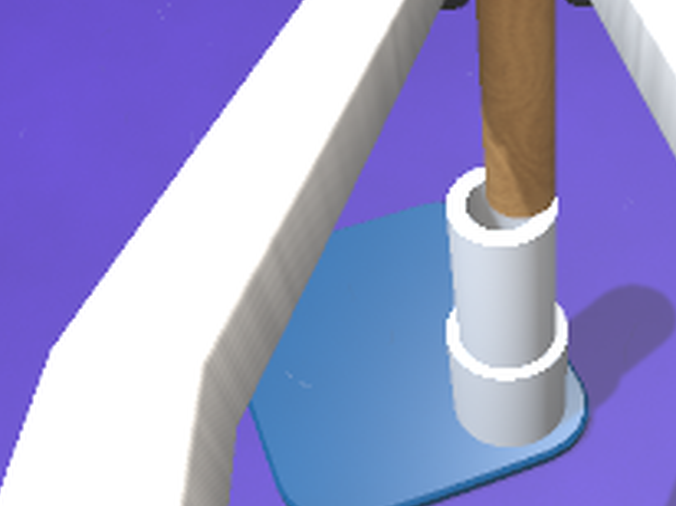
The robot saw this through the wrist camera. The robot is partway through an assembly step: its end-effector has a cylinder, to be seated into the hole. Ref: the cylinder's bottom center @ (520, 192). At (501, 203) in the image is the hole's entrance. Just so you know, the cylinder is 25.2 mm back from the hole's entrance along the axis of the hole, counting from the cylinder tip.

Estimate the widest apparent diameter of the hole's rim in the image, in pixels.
73 px
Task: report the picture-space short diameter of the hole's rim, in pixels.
54 px
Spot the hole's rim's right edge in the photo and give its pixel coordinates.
(538, 202)
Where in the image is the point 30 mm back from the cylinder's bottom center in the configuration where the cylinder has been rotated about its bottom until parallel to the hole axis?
(516, 14)
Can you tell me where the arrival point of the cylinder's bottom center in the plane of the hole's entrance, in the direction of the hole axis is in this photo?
(523, 306)
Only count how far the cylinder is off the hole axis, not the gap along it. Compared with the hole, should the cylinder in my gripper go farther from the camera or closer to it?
It should go farther from the camera.
